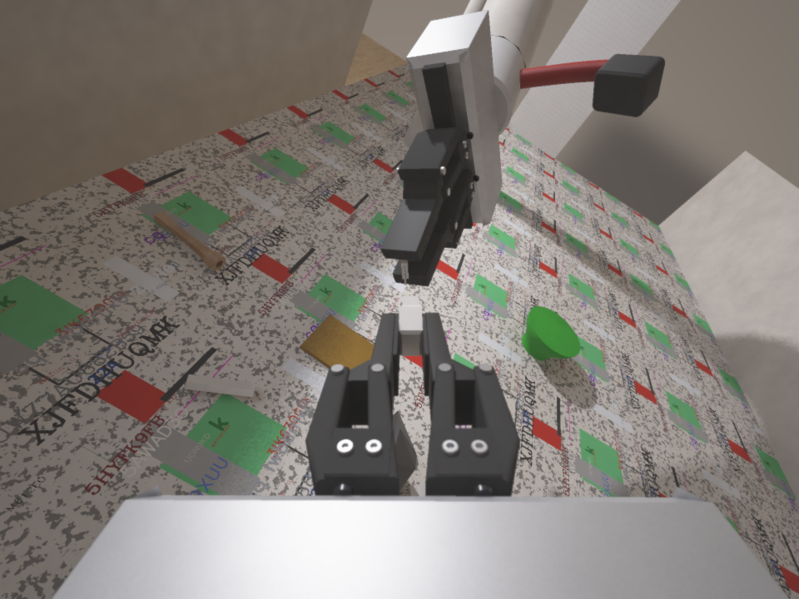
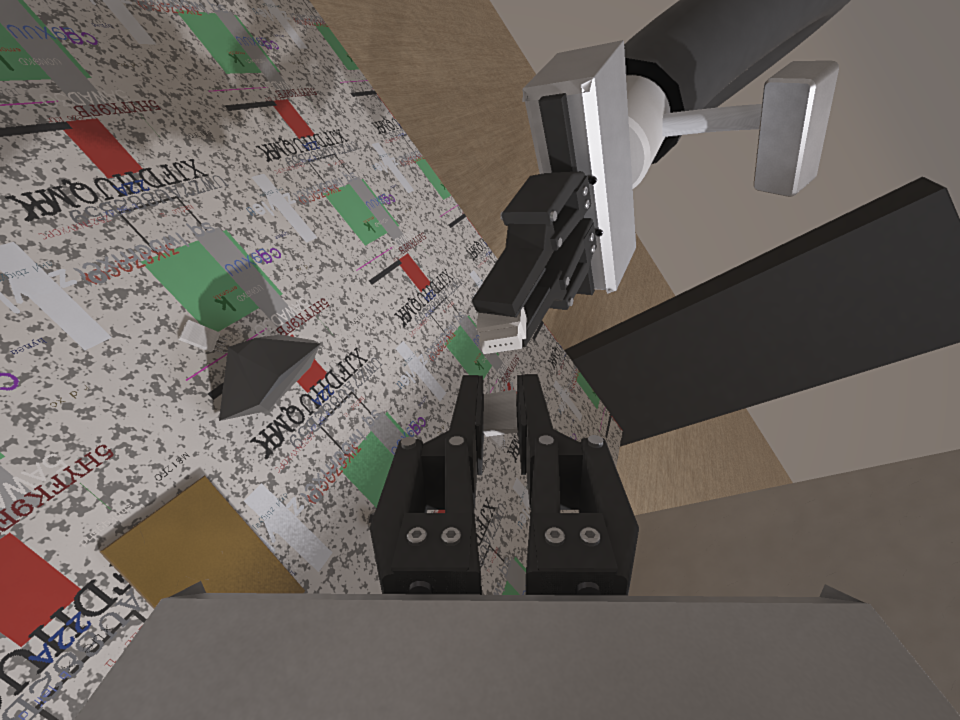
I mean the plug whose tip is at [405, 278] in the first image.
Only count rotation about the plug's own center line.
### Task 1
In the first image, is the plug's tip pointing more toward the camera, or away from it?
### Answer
toward
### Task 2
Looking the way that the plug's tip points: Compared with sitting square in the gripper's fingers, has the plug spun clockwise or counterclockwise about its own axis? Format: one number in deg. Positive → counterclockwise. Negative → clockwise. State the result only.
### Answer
12
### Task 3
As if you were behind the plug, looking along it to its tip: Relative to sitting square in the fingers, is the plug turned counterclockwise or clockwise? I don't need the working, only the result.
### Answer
counterclockwise
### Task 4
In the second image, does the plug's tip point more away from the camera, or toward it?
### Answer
away
